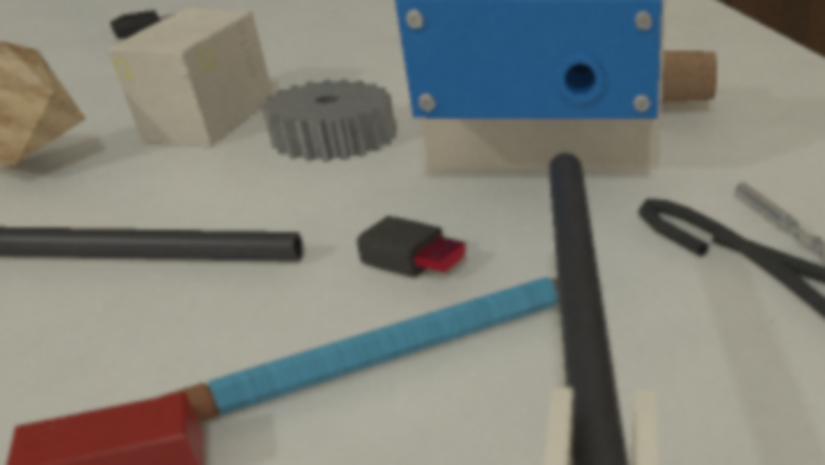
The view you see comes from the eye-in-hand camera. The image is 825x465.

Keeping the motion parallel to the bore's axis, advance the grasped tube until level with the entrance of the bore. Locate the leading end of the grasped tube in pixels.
(570, 91)
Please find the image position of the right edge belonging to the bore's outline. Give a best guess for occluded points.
(595, 81)
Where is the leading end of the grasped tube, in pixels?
(565, 169)
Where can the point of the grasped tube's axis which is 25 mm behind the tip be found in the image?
(570, 211)
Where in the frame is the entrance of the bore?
(580, 79)
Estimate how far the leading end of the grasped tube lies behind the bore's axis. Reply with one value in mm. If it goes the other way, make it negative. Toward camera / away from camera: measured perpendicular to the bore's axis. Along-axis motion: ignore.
4
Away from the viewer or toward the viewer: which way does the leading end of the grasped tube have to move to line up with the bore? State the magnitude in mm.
4 mm toward
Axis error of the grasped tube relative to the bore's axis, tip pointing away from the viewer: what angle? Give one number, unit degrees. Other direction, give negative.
0
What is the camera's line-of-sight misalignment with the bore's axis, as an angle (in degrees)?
18
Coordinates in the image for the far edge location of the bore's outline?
(579, 95)
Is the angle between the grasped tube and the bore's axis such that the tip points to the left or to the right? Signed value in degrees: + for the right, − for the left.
-4
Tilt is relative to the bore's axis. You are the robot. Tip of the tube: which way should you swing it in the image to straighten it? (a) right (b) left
a
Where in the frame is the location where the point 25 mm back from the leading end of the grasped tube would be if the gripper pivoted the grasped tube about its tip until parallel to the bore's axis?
(562, 212)
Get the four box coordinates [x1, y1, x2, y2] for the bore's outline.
[564, 63, 595, 95]
